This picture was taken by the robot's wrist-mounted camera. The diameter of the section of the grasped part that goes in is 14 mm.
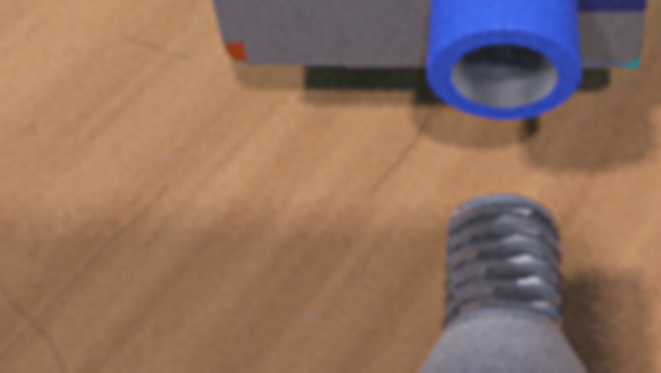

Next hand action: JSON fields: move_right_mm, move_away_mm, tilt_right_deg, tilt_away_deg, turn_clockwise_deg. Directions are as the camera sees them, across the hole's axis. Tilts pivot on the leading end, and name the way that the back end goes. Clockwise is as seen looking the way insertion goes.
{"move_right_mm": 0.2, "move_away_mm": 0.0, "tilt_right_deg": 0, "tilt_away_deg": 0, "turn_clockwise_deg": 0}
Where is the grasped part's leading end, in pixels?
(503, 222)
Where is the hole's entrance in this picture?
(504, 76)
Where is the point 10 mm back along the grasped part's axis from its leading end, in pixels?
(503, 308)
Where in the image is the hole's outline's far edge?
(504, 107)
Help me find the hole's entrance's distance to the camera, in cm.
15.3 cm
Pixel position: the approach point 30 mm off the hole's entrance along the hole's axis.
(504, 304)
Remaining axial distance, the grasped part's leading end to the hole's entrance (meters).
0.0204 m
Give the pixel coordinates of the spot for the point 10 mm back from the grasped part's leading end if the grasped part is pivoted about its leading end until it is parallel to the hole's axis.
(503, 308)
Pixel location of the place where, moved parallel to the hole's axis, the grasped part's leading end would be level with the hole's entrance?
(502, 76)
